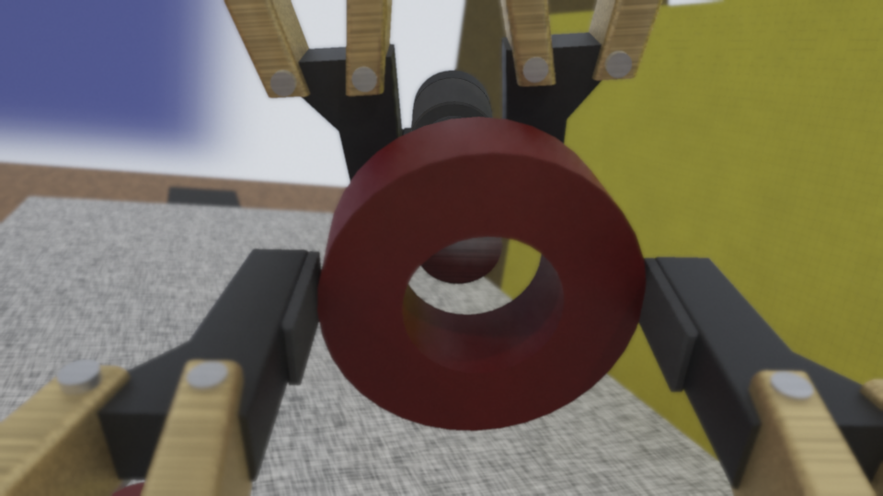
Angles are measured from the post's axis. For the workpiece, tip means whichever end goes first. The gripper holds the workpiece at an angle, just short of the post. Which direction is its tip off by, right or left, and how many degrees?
Left, 4 degrees
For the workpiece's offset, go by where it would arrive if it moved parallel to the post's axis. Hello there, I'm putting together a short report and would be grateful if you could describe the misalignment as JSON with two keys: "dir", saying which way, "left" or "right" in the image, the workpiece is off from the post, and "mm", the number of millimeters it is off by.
{"dir": "right", "mm": 2.5}
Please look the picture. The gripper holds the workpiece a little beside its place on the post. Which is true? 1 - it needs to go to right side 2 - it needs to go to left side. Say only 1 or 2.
2
